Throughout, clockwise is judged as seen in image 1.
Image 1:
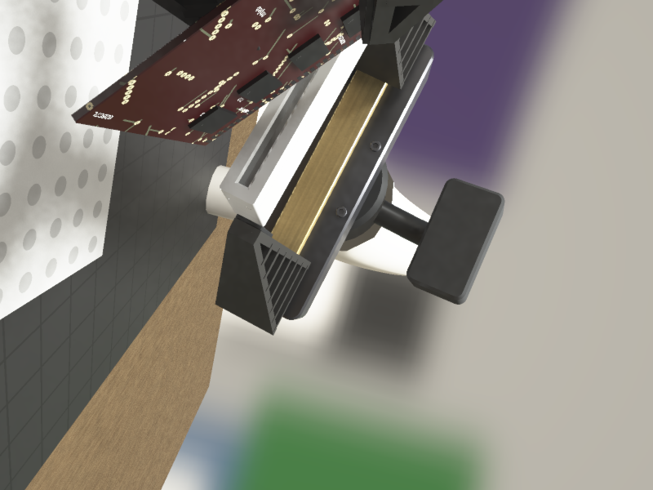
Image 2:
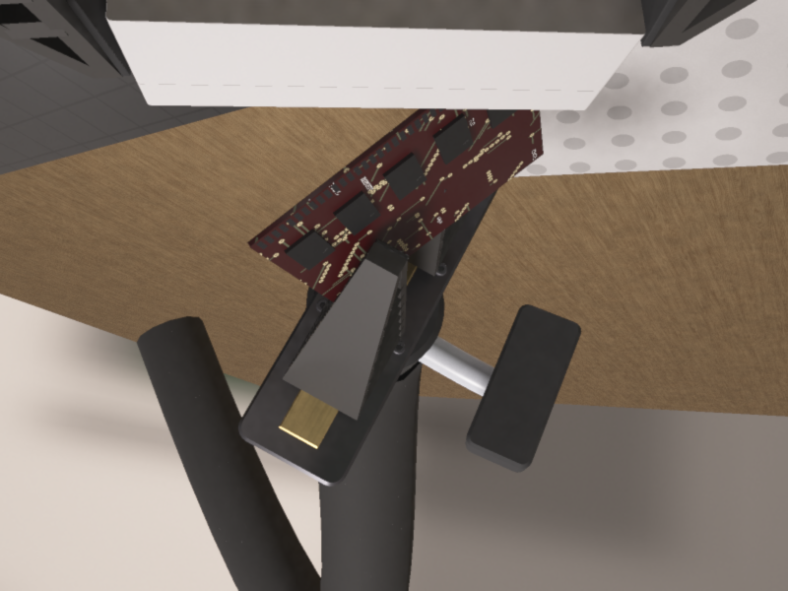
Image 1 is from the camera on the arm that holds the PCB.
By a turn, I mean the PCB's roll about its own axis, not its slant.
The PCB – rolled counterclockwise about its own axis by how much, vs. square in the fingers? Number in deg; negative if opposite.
29
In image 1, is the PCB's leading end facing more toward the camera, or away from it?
away
